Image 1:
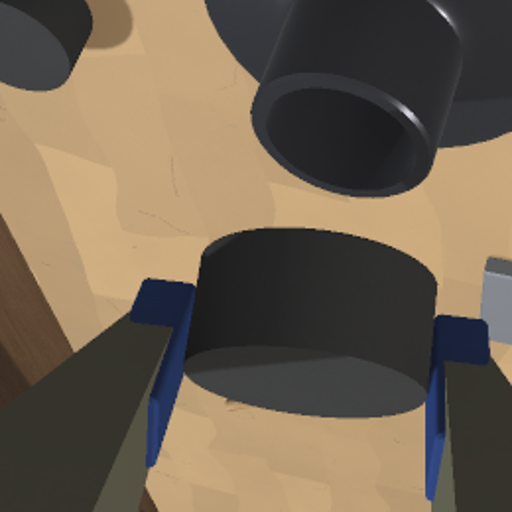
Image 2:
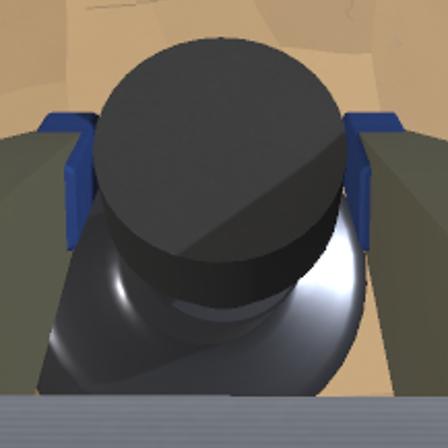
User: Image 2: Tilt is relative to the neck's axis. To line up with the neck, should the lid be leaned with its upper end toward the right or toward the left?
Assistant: Its upper end should be leaned toward the right.
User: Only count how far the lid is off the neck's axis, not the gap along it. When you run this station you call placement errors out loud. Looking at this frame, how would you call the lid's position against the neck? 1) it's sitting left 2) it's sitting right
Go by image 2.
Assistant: 1
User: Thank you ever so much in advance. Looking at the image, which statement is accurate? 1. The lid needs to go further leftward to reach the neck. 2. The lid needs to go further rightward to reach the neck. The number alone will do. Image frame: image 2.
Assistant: 2
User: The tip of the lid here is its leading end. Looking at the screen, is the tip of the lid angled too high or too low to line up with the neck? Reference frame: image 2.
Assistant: Too low
